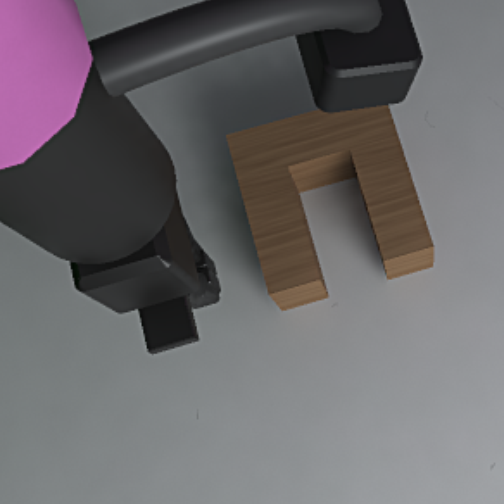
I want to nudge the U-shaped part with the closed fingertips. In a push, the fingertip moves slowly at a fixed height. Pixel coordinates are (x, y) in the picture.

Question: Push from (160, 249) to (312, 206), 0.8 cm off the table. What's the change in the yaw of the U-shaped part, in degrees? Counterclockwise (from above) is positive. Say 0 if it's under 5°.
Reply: 0
